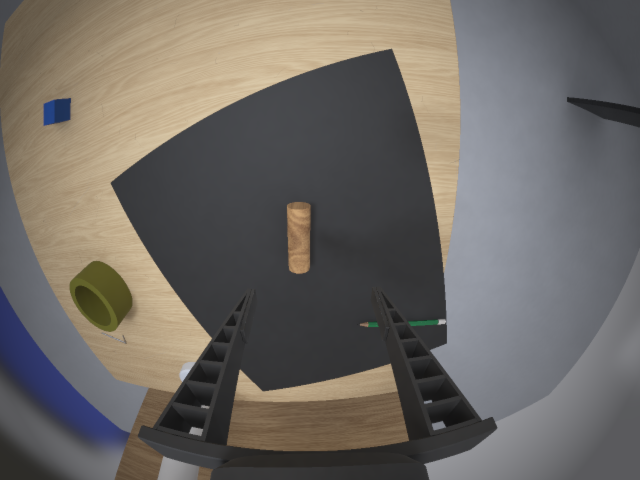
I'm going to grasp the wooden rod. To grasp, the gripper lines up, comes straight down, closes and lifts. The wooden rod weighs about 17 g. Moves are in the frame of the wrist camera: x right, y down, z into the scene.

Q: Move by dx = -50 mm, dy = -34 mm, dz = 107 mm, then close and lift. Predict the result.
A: A finger hits the wooden rod on the way in.

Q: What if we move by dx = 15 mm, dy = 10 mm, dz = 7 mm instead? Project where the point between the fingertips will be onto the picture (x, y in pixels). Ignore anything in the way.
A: (336, 307)

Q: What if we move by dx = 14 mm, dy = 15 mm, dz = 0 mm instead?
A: (337, 319)
